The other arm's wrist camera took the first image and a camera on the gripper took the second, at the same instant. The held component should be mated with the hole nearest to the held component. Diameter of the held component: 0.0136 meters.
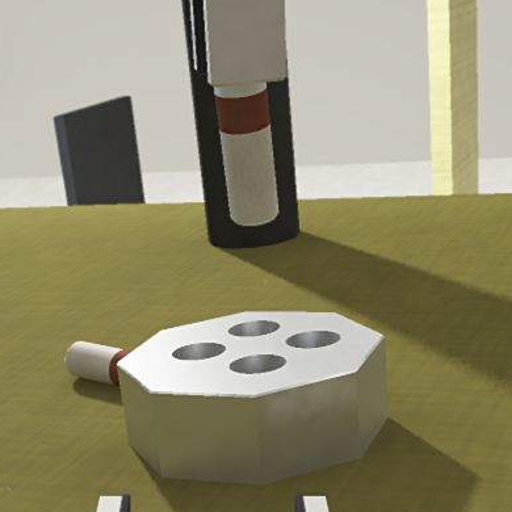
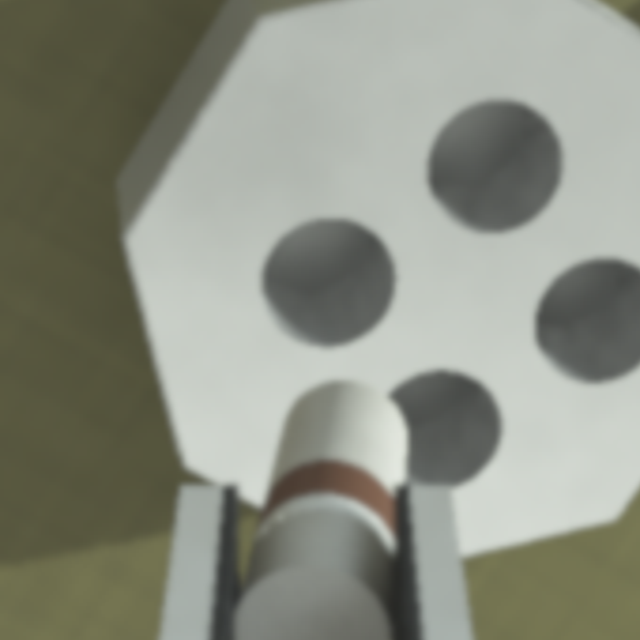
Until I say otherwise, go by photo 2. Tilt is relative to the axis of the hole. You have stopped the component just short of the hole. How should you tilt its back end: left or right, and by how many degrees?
Right, 9°

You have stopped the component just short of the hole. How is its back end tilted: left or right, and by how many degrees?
Left, 9°

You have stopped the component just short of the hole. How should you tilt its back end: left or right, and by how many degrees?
Right, 9°

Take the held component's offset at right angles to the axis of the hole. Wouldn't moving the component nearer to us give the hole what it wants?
Yes

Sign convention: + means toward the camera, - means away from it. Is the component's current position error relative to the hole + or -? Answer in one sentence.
The error is -.

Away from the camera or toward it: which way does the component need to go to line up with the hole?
toward

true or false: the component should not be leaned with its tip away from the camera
true

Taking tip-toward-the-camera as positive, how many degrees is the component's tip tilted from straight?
-6 degrees

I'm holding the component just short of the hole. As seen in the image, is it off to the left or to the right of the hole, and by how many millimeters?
To the left, 4.2 mm
